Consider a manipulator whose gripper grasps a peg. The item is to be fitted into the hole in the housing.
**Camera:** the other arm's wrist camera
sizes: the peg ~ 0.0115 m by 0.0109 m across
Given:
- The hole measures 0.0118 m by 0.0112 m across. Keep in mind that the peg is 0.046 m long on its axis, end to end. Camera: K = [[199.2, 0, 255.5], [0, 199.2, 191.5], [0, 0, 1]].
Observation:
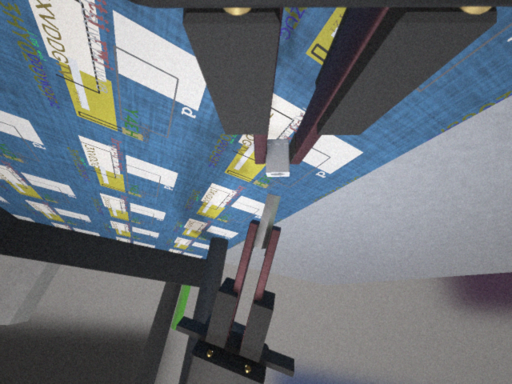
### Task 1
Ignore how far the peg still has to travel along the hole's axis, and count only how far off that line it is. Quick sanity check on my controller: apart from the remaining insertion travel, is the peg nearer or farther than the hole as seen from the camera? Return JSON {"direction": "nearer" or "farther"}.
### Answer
{"direction": "farther"}

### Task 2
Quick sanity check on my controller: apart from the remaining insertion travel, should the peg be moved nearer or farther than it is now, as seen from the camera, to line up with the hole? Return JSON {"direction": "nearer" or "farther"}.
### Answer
{"direction": "nearer"}

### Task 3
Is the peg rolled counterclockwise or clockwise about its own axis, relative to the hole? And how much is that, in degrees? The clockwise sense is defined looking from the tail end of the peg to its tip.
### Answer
Can't tell exactly from this view: somewhere between 15° clockwise and 19° counterclockwise. A closer look or another angle would help.

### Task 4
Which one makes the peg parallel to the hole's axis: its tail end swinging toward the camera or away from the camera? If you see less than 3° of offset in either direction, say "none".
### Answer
toward

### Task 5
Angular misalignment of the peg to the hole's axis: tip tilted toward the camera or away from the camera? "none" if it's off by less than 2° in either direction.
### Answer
toward

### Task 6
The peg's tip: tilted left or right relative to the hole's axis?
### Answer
right

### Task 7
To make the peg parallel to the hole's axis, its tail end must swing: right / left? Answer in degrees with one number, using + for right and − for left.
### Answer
15
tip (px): [273, 194]
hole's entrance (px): [277, 174]
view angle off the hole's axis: 79°
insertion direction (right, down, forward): [0.00, -0.99, 0.11]
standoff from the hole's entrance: 12.1 mm
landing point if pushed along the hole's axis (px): [273, 180]
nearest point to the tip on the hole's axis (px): [278, 191]
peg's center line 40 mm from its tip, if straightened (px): [274, 243]
